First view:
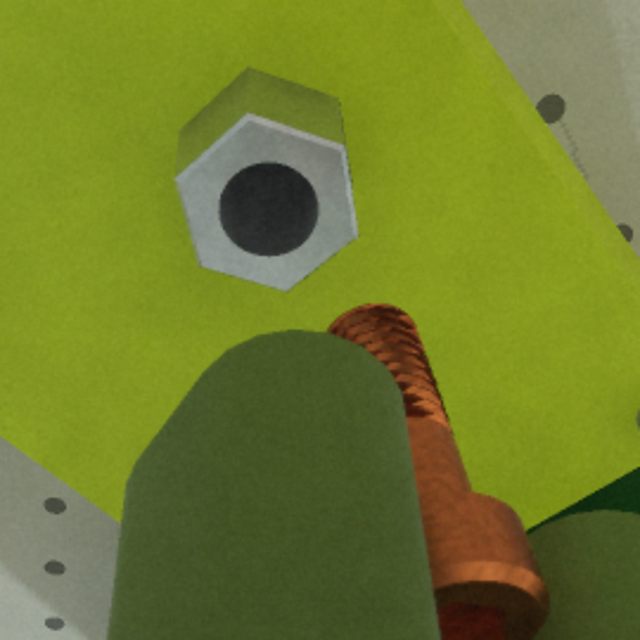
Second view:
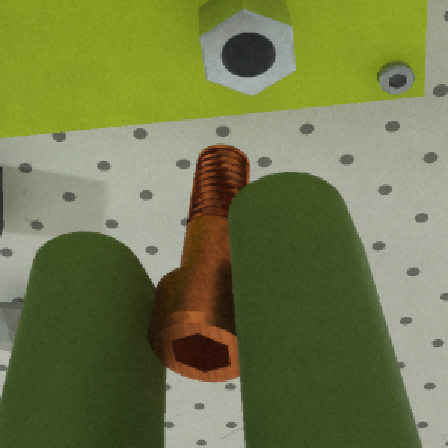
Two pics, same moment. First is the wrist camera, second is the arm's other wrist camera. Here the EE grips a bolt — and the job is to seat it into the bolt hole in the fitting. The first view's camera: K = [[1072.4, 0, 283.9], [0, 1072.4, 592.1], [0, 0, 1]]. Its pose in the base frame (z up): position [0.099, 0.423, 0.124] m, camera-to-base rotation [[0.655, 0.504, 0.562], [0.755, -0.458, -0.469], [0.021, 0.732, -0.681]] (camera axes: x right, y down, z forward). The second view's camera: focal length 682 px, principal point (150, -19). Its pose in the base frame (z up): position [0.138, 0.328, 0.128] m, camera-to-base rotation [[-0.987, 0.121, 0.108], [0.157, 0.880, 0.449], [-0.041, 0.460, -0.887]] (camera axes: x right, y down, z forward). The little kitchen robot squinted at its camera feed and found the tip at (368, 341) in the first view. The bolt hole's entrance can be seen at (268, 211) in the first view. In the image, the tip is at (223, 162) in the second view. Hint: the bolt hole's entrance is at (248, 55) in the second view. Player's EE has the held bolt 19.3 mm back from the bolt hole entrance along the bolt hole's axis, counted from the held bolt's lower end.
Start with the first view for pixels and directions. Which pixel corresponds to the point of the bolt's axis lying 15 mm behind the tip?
(409, 478)

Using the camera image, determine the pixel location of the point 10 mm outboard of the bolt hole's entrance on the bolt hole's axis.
(270, 269)

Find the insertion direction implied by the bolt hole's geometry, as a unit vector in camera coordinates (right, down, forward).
[-0.02, -0.73, 0.68]

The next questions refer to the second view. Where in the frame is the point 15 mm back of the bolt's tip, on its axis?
(213, 249)

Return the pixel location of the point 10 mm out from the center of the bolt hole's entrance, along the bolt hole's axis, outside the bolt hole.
(253, 91)

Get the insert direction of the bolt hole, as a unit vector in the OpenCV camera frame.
[0.04, -0.46, 0.89]

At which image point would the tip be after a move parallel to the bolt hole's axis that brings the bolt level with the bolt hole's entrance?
(217, 84)

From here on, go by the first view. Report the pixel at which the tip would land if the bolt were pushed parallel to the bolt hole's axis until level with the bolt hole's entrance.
(352, 220)

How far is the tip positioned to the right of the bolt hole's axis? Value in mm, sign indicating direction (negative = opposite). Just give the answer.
+7.5

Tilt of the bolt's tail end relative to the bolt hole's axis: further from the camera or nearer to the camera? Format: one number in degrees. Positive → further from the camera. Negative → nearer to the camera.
+5

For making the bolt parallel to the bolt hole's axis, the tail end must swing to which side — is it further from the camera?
no

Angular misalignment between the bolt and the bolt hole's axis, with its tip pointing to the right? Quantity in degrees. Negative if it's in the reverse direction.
-7

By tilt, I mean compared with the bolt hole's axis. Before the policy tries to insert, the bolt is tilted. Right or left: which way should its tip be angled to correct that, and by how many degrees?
Right, 7 degrees

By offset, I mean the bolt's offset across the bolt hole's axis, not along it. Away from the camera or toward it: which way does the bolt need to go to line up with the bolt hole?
toward

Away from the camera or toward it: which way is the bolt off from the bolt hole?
away

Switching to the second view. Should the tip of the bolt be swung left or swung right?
It should be swung left.

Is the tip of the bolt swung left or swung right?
It's swung right.
